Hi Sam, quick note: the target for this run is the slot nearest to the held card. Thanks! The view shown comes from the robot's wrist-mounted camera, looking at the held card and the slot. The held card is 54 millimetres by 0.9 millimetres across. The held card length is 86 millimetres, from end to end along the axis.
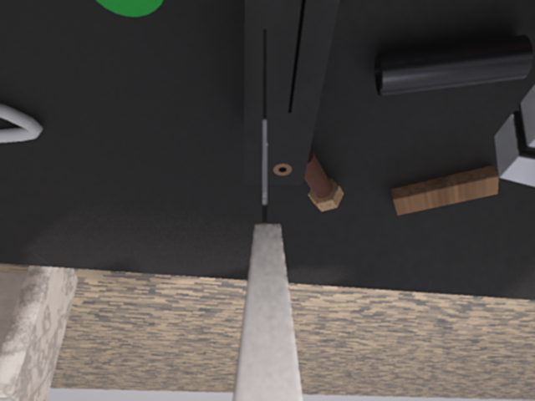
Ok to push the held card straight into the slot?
Not yet. Swing the held card's back end 4° closer to the camera, pivoting on its tip. Roll it 3° clockwise, as seen from its back end. Move the held card 1.12 cm right and 0.58 cm closer to the camera. Then push it straight in.
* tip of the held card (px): (265, 101)
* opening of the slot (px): (297, 52)
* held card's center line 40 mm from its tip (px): (265, 209)
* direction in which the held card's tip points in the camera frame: [0.00, -0.86, 0.51]
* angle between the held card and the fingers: 0°
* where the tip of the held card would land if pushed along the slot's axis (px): (264, 68)
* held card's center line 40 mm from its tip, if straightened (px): (266, 203)
